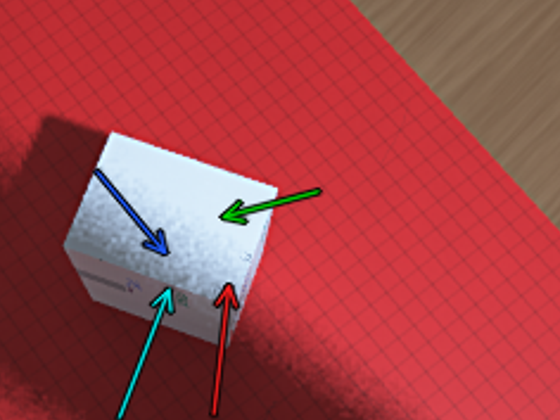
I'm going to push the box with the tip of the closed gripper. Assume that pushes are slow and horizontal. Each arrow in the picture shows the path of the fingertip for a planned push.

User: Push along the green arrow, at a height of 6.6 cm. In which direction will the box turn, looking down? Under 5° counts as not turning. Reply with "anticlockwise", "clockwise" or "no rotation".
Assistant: no rotation
